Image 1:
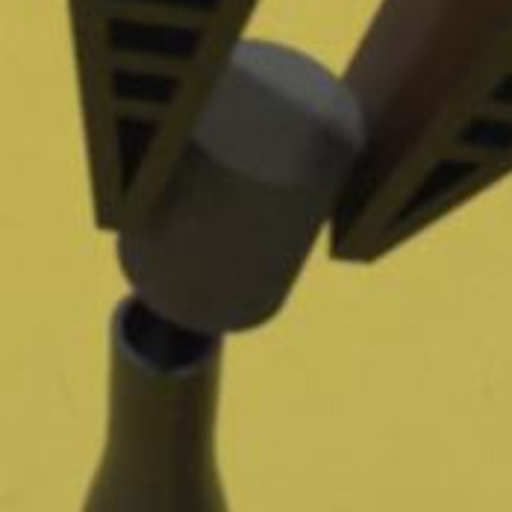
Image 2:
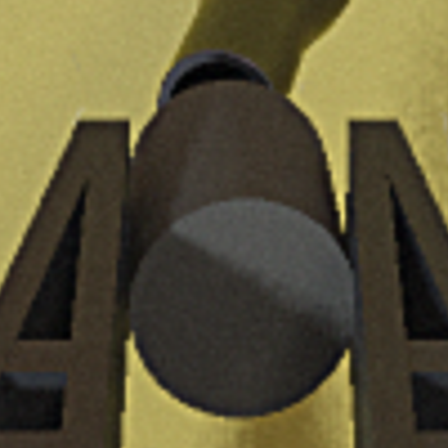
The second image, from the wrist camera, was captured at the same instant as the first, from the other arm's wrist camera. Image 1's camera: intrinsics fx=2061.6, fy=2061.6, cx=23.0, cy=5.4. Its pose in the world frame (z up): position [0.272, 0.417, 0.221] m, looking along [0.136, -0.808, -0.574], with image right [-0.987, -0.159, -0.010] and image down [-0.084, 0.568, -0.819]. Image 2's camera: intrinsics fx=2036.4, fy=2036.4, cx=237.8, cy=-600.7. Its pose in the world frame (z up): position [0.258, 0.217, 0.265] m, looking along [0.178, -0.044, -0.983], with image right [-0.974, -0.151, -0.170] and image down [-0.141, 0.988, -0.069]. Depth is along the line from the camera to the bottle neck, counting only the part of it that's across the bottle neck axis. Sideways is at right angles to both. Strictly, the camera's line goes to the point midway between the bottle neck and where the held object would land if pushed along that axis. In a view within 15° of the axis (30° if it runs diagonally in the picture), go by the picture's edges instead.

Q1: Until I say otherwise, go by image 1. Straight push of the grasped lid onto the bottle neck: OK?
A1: No. Tilt the grasped lid's back end 13° left, pivoting on its leading end. Shift the grasped lid 3 mm left. Then push it straight on.
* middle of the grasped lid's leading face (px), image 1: (203, 261)
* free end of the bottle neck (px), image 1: (167, 326)
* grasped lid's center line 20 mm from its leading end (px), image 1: (266, 117)
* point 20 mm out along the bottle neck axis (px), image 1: (176, 188)
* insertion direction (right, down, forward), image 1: [0.01, 0.72, 0.69]
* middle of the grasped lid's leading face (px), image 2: (228, 176)
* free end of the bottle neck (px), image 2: (217, 111)
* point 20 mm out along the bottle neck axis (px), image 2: (173, 218)
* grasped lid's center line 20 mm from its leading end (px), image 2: (242, 301)
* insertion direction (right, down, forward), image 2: [0.17, -0.08, 0.98]
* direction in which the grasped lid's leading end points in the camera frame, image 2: [-0.06, -0.09, 0.99]
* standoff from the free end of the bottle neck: 11 mm
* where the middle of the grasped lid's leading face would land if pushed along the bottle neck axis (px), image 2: (249, 120)
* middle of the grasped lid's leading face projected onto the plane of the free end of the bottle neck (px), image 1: (197, 332)

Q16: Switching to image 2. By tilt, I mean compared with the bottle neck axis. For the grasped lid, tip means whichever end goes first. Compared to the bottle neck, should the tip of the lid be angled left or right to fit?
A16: Right.

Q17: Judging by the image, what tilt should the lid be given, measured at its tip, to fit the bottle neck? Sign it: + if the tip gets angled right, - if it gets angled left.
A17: 12°
